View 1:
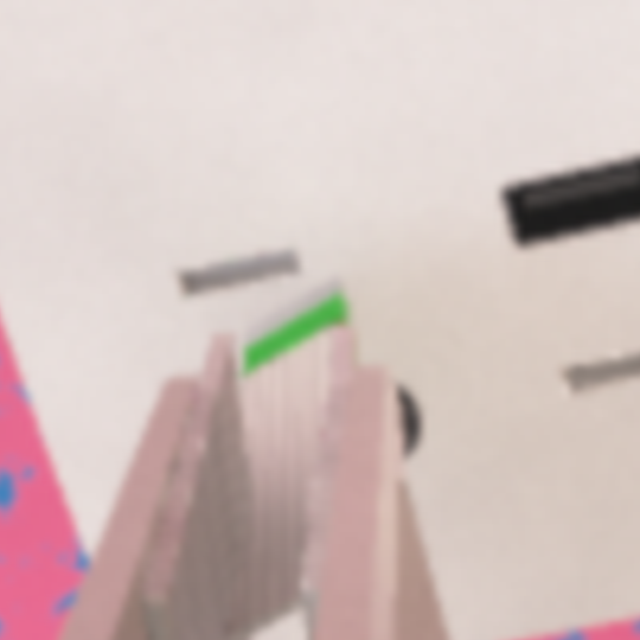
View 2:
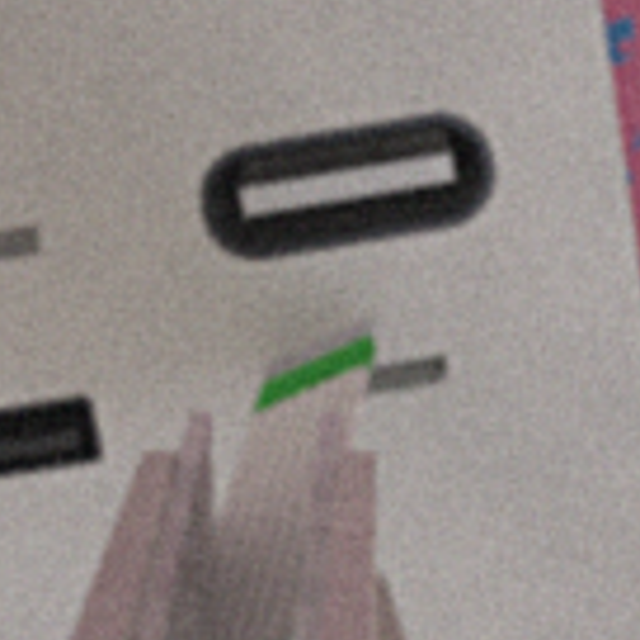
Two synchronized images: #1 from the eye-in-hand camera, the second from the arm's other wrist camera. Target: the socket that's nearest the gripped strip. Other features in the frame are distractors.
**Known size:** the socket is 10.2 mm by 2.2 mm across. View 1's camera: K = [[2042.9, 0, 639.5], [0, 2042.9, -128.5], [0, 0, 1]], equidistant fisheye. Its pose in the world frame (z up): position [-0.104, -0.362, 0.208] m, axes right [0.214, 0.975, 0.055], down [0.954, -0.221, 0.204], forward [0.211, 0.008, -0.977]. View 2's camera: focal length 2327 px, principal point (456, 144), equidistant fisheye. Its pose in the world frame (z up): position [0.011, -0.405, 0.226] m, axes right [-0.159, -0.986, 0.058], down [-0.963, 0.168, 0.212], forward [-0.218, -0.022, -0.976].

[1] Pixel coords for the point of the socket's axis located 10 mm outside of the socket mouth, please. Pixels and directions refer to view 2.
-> (385, 422)

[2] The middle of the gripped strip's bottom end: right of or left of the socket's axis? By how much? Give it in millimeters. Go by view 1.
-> Right, 5.2 mm

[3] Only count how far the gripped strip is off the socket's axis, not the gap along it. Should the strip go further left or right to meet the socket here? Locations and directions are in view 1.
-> left

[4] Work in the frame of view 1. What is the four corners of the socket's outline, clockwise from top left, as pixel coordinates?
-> (177, 273), (295, 249), (302, 273), (184, 297)

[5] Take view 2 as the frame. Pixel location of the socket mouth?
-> (381, 380)

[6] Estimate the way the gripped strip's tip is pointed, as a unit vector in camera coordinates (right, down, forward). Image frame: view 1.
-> [-0.15, -0.14, 0.98]

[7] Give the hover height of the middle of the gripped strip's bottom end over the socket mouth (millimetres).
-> 0.7 mm

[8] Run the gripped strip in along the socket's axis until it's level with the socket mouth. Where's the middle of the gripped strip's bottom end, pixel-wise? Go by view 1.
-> (296, 304)

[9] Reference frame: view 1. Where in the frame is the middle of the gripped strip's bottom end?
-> (295, 308)

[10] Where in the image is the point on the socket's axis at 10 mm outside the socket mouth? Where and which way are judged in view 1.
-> (223, 323)

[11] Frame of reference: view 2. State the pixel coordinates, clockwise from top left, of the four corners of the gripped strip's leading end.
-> (268, 363), (374, 315), (381, 328), (275, 376)

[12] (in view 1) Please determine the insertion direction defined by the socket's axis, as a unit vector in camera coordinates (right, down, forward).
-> [-0.05, -0.20, 0.98]

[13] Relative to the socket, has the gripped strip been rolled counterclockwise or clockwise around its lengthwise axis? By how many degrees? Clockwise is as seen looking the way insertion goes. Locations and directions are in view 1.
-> Counterclockwise, 17 deg

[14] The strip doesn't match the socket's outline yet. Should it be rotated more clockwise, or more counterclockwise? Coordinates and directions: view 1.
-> It should be rotated more clockwise.

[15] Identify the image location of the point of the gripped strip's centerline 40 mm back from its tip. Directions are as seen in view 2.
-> (259, 574)

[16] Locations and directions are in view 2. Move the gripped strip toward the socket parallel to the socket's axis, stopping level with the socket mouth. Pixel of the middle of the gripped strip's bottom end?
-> (324, 343)

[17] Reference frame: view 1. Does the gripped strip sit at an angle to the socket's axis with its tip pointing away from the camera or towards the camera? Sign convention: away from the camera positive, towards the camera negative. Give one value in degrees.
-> 5

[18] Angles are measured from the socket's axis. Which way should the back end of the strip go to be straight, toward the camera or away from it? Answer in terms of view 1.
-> Away from the camera, by 5°.

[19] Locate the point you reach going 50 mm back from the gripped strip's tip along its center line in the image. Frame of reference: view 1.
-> (293, 597)

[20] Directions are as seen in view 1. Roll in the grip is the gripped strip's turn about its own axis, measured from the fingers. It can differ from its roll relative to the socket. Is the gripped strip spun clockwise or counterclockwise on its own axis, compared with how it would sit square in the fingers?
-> Counterclockwise

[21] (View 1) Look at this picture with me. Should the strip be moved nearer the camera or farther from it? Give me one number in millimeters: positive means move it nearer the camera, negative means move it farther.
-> +1.2 mm

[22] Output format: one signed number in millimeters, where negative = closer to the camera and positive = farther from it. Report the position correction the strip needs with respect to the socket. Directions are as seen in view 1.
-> -1.2

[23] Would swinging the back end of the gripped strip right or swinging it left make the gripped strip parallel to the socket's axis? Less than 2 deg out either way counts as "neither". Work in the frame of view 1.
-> Left

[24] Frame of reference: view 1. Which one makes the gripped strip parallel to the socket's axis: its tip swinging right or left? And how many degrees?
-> Right, 4 deg

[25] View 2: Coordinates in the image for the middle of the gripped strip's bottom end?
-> (324, 346)

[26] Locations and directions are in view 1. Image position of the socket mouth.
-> (239, 273)
